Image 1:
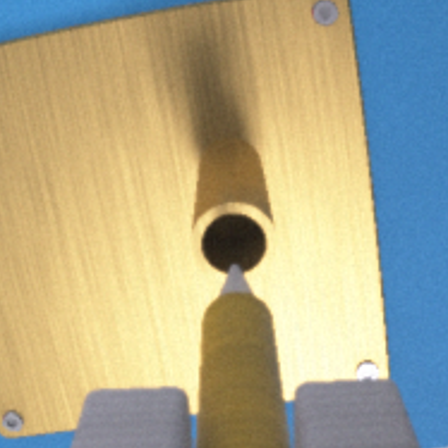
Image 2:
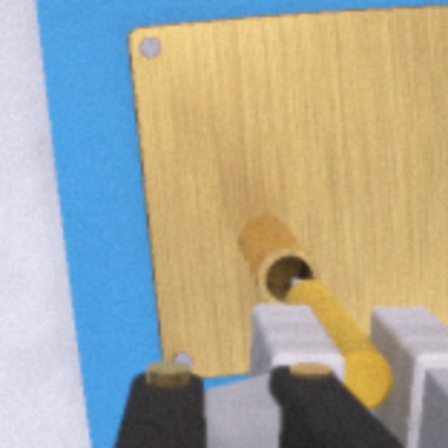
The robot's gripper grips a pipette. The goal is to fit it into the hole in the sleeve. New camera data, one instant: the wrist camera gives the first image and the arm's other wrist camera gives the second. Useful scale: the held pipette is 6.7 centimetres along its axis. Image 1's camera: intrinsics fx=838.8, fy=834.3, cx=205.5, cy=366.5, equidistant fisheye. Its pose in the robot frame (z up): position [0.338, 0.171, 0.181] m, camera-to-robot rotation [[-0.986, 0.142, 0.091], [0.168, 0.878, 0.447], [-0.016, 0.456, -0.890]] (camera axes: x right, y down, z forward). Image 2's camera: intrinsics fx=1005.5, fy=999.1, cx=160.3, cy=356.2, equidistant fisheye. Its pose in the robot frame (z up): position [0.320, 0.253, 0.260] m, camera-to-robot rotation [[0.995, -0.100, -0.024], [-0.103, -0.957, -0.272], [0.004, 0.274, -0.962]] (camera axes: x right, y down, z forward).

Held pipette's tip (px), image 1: (235, 269)
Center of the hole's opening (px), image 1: (234, 244)
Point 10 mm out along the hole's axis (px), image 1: (235, 267)
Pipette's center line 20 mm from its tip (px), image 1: (237, 328)
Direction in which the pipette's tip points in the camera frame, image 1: [0.02, -0.46, 0.89]
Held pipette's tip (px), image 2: (295, 281)
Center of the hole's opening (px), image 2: (289, 279)
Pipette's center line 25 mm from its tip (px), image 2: (314, 311)
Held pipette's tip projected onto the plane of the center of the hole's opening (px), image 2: (289, 274)
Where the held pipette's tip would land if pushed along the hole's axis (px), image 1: (234, 251)
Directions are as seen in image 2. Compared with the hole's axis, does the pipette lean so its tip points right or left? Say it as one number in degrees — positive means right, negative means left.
0
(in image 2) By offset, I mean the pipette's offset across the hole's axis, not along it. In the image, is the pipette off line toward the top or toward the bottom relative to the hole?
Toward the top
